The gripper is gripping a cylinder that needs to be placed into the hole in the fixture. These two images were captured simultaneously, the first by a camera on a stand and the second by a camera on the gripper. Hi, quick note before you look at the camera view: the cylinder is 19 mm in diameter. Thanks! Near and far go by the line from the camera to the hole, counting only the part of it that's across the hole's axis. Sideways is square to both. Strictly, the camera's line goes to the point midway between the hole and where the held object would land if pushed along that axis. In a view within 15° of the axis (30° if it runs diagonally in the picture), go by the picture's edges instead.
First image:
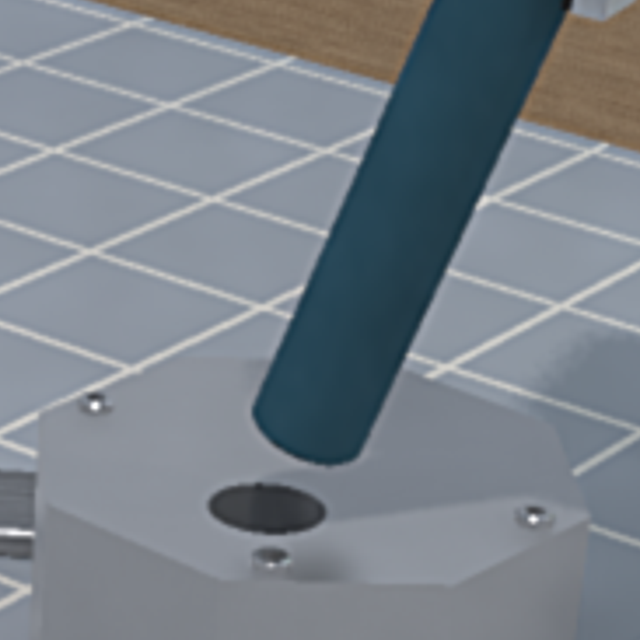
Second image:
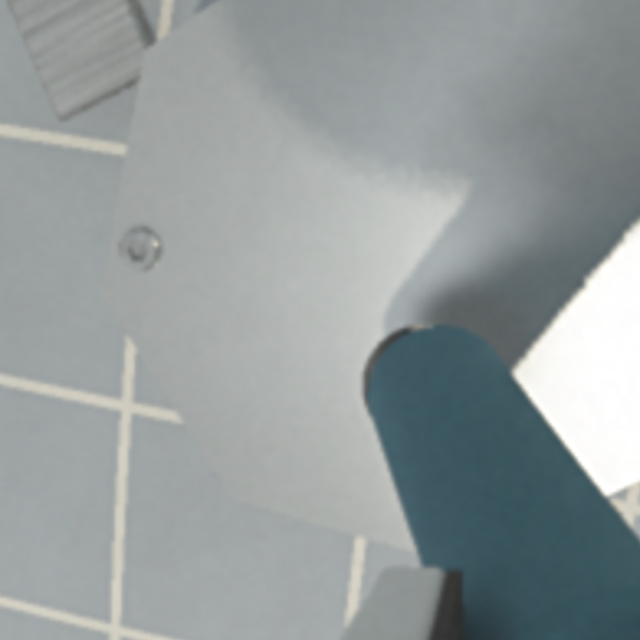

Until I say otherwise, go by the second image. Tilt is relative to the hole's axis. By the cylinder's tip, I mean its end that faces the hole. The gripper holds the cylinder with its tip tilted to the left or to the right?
The tip is tilted to the left.
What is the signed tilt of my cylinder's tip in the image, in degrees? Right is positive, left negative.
-14°
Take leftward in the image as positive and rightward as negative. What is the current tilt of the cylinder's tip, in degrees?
14°
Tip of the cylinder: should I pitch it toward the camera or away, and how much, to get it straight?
Toward, 11°
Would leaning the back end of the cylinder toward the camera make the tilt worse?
Yes
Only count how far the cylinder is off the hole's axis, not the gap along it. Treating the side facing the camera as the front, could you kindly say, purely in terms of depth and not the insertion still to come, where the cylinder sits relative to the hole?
In front of it
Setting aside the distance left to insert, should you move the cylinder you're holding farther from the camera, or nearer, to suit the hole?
Farther
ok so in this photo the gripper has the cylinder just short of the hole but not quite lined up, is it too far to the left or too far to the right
too far to the right
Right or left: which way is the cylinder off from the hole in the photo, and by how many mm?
Right, 1 mm
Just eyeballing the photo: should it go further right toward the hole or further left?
It should go further left.
